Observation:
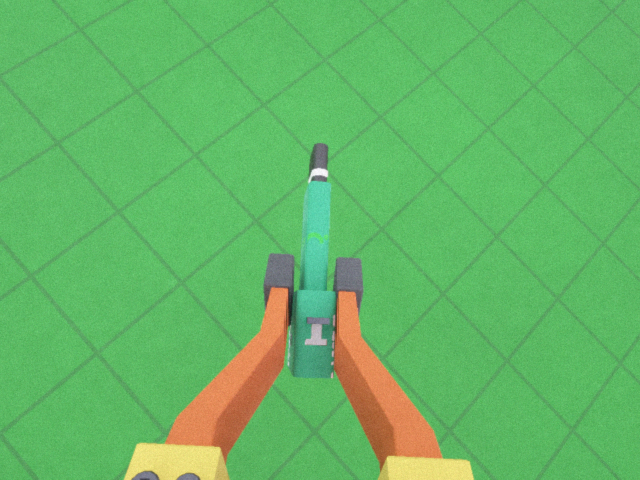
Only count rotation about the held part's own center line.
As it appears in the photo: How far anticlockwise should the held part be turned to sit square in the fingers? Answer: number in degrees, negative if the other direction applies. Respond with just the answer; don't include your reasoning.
7
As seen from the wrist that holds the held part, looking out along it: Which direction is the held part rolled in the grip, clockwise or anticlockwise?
clockwise
